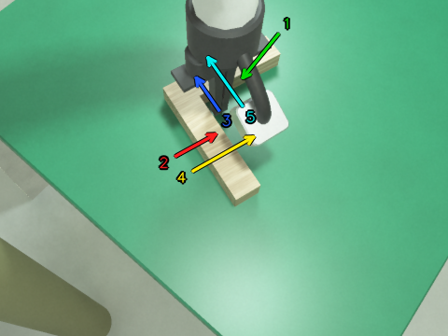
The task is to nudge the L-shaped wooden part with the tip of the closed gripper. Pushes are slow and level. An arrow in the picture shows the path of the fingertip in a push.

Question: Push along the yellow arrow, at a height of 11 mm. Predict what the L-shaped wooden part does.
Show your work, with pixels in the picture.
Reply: The push goes from (192, 171) to (253, 136).
In the picture, it goes mostly right.
The center of mass is at (219, 108).
The push's line passes below the center of mass.
Pushing right, below the center of mass, turns it counterclockwise.
Answer: It slides, and turns counterclockwise by about 30° (seen from above).
